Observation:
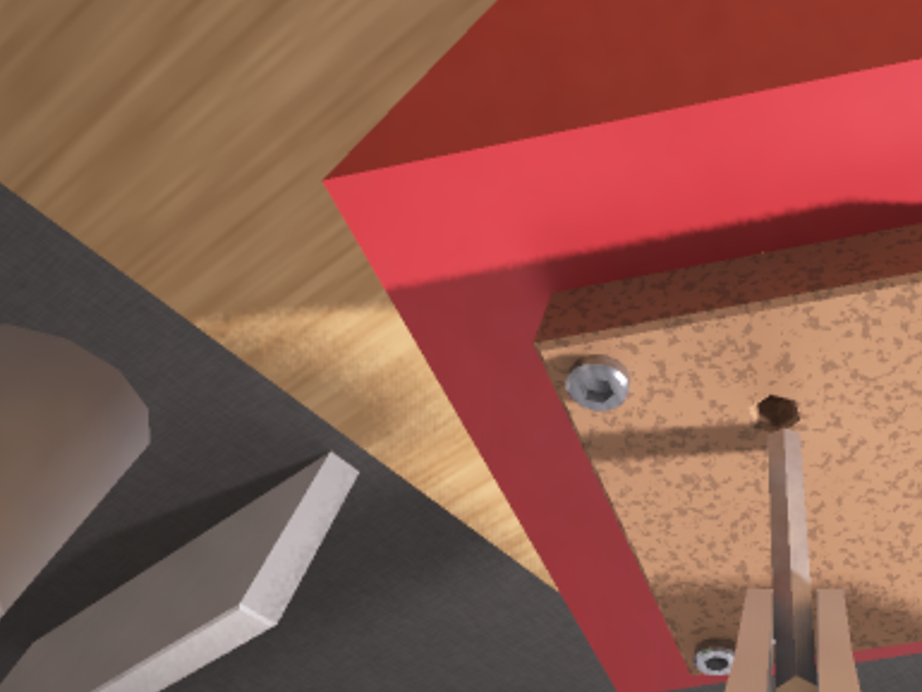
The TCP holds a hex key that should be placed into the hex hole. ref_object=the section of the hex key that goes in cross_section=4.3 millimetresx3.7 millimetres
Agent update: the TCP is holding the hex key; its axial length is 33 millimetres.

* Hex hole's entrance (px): [774, 414]
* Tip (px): [783, 438]
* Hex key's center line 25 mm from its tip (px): [794, 647]
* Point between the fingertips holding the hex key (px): [795, 609]
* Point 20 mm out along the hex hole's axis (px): [776, 554]
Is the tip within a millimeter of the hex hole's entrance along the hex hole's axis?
Yes
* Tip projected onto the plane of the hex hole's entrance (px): [783, 435]
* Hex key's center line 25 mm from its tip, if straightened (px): [788, 625]
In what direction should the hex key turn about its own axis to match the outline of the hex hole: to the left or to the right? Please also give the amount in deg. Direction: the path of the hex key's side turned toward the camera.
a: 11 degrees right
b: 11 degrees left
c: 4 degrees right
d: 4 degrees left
b
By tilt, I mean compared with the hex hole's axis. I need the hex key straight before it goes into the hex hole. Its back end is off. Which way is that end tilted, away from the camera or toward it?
Away from the camera.
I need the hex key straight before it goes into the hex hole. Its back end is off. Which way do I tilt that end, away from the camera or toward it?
Toward the camera.
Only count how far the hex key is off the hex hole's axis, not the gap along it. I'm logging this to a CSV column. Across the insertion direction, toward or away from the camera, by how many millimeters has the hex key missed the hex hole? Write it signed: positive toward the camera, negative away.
-3.2
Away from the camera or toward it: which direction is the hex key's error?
Away from the camera.
